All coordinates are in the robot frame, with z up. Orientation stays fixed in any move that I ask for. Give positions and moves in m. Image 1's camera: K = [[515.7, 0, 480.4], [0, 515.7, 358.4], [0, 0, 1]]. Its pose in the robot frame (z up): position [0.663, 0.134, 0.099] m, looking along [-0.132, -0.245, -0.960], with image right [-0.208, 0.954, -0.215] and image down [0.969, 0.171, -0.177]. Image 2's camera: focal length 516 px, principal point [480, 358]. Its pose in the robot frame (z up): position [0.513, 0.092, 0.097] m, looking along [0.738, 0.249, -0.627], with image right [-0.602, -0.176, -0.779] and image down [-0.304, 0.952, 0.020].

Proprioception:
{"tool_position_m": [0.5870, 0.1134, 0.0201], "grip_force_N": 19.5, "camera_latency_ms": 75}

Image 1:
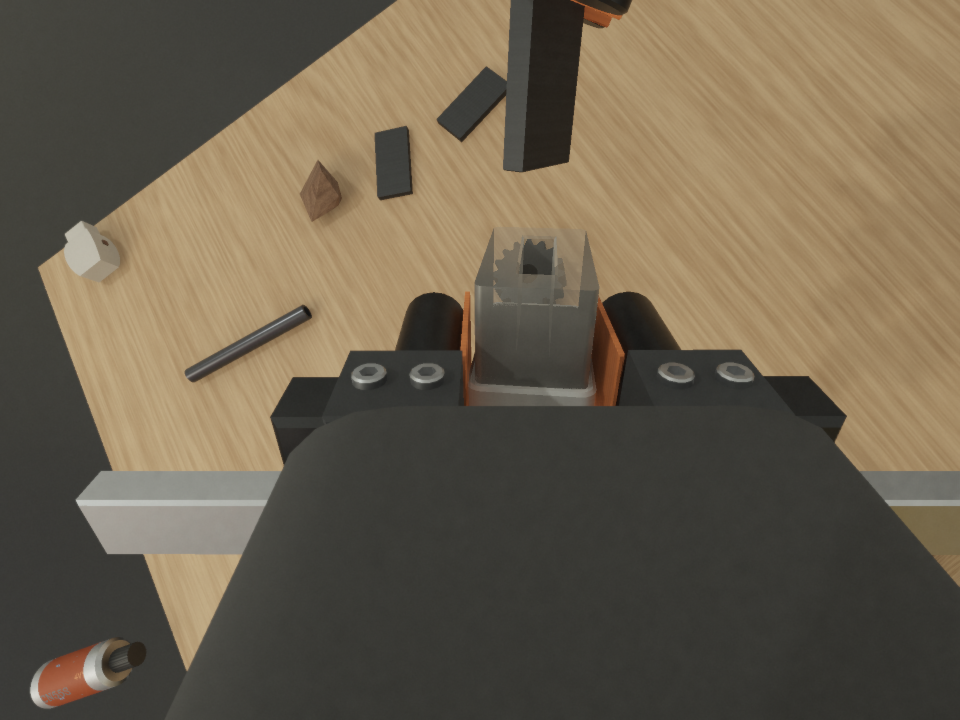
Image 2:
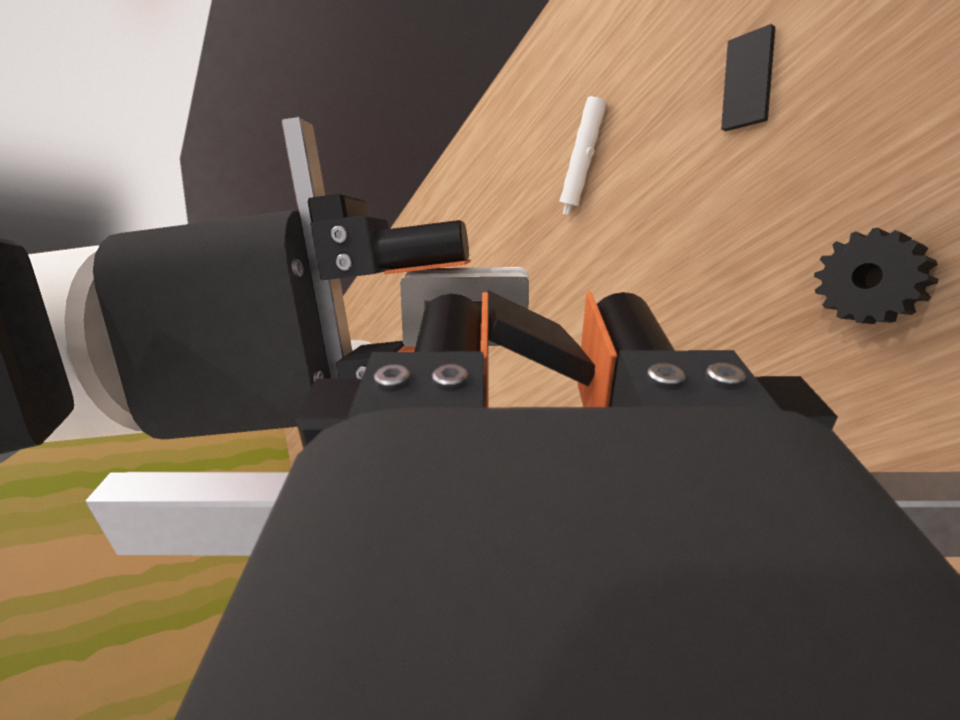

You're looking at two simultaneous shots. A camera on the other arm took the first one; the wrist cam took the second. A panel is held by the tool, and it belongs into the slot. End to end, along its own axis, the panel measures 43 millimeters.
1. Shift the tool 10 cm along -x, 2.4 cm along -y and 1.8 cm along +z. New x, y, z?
[0.4870, 0.0894, 0.0381]
